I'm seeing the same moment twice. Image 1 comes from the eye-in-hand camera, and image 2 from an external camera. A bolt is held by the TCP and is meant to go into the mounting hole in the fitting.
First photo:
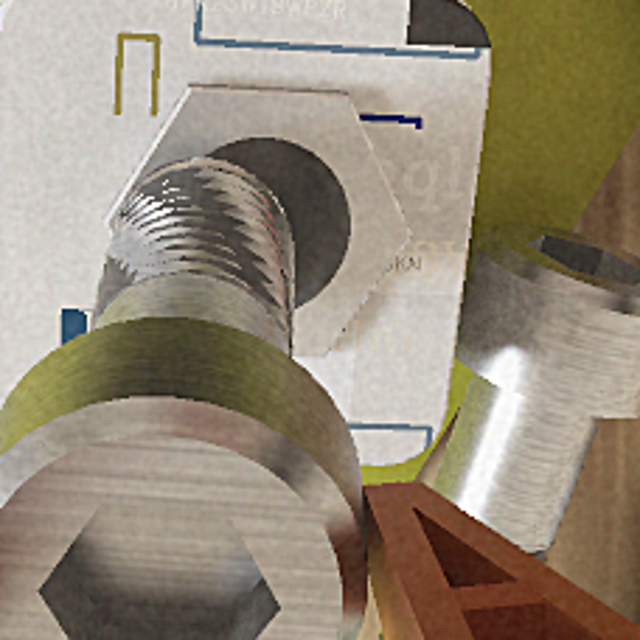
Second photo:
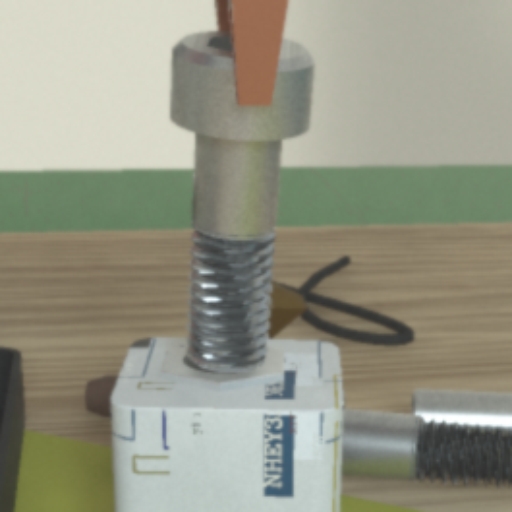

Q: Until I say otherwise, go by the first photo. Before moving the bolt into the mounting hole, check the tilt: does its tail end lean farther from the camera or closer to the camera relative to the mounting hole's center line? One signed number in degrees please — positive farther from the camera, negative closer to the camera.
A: 1.5
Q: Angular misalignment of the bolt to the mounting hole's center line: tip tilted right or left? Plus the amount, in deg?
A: Right, 6.7°
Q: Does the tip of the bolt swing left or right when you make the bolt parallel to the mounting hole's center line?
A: Left
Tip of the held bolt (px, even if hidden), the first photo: x=203, y=244
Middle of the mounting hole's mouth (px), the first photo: x=259, y=229
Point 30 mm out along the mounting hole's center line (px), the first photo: x=288, y=323
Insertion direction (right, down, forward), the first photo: [-0.09, -0.50, 0.86]
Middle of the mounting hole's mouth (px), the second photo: x=223, y=359
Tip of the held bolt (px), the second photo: x=226, y=356
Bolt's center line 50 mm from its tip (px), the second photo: x=238, y=152
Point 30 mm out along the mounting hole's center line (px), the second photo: x=223, y=239
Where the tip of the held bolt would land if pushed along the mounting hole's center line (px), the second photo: x=226, y=368
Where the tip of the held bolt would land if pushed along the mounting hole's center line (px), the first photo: x=201, y=235
